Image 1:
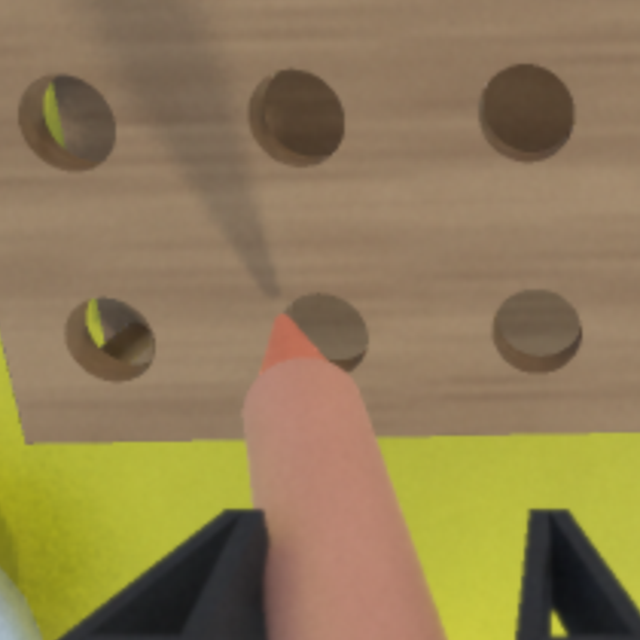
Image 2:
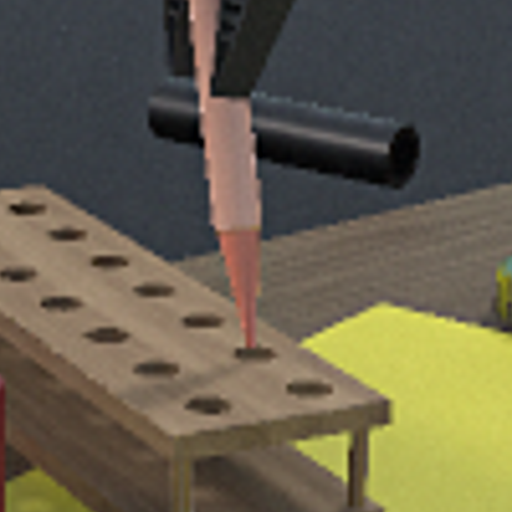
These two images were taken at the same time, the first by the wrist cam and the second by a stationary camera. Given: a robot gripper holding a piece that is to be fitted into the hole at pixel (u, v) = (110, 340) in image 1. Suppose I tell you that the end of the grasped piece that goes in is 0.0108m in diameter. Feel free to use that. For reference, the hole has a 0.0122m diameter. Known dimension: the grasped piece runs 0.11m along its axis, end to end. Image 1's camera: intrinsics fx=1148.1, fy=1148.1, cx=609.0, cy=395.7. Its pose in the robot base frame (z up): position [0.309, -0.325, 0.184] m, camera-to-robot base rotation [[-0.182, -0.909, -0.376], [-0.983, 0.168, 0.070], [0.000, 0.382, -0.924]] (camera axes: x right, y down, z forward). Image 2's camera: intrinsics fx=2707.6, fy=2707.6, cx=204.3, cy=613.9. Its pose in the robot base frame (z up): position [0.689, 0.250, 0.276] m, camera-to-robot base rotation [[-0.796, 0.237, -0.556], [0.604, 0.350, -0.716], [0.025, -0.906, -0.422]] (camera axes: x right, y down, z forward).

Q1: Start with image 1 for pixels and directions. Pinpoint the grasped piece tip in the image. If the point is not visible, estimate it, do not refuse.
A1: (282,322)
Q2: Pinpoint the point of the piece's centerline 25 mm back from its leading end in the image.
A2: (298,391)
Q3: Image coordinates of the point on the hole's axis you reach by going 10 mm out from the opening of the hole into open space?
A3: (78,367)
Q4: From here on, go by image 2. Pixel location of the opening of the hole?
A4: (309,389)
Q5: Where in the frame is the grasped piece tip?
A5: (251,347)
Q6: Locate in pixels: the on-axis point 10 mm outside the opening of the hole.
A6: (311,351)
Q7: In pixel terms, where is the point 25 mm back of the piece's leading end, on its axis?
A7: (240,251)
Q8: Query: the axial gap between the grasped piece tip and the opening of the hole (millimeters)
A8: 3.7
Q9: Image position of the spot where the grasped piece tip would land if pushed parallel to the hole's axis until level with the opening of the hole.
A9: (251,360)
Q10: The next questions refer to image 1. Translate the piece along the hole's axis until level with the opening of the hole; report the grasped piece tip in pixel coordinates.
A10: (290,313)
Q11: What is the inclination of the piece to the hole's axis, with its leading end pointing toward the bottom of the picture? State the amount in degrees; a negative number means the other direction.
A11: 0
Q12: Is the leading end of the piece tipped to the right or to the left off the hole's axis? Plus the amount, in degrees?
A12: 19° left
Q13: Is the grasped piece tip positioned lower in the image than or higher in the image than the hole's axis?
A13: Higher
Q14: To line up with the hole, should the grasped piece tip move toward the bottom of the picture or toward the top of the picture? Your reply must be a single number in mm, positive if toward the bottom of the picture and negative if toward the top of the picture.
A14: 3.9
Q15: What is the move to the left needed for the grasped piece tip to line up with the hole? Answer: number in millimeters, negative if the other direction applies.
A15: 24.8
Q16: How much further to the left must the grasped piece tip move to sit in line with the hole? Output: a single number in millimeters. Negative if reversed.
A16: 24.8
